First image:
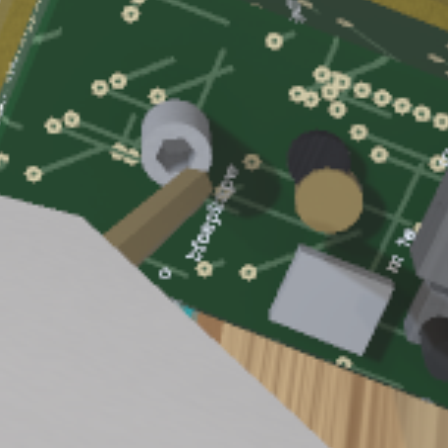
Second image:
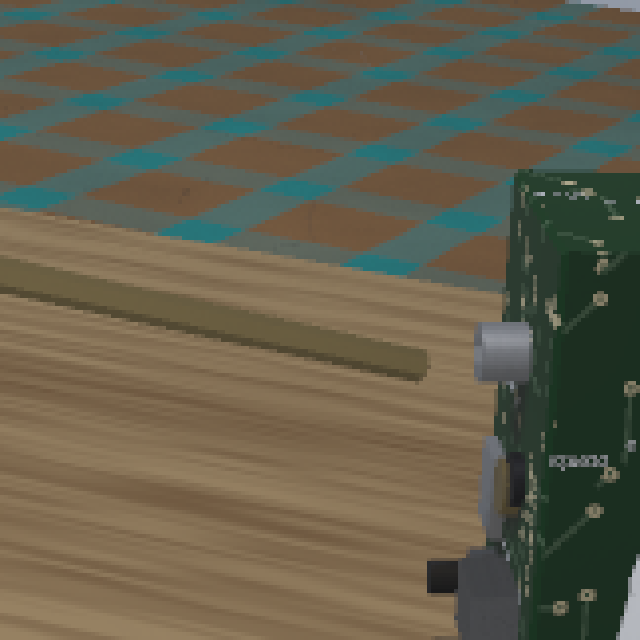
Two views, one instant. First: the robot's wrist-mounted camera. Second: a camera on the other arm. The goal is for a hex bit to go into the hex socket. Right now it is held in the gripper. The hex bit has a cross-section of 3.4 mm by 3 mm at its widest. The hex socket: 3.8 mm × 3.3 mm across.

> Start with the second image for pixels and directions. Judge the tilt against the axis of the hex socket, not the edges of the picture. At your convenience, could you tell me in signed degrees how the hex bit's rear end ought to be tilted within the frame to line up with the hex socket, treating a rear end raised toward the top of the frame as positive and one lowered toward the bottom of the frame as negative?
-11°
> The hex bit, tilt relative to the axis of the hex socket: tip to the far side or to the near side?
far side
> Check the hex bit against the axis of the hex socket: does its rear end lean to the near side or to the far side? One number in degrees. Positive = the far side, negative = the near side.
-17
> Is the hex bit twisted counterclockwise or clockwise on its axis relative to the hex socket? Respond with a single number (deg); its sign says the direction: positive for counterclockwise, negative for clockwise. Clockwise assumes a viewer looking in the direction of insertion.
-13
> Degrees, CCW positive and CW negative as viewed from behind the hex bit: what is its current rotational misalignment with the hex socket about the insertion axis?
-13°
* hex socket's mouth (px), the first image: (176, 155)
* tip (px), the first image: (194, 186)
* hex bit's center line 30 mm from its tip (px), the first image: (127, 245)
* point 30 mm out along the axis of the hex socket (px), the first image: (179, 331)
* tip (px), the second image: (423, 366)
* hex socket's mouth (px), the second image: (478, 351)
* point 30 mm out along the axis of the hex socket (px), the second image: (184, 349)
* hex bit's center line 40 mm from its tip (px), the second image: (45, 284)
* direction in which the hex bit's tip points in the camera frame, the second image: [0.85, 0.25, 0.46]
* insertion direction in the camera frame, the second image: [0.98, 0.04, 0.22]
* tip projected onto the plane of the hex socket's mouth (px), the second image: (478, 367)
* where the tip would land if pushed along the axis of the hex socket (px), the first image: (193, 157)
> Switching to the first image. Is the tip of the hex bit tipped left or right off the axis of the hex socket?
right
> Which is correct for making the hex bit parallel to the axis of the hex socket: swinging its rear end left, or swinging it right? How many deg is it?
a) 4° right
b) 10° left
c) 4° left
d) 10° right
d
